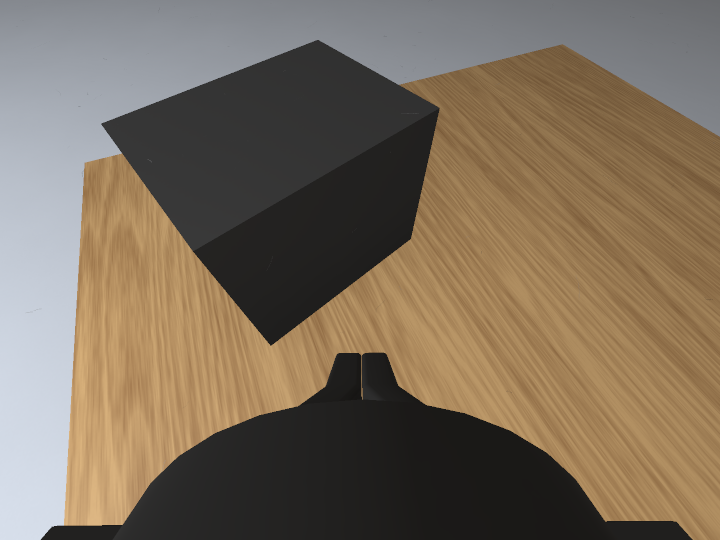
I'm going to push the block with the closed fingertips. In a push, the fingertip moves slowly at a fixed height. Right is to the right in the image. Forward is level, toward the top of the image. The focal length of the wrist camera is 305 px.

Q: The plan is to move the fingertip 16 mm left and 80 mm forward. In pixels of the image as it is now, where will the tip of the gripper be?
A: (327, 206)

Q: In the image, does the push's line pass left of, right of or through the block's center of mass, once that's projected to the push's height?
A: Right of it

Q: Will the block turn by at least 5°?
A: Yes.

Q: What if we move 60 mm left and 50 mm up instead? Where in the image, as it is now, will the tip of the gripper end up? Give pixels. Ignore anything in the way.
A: (61, 332)

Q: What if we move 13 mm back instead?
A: (362, 425)

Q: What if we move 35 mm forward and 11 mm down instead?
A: (361, 303)
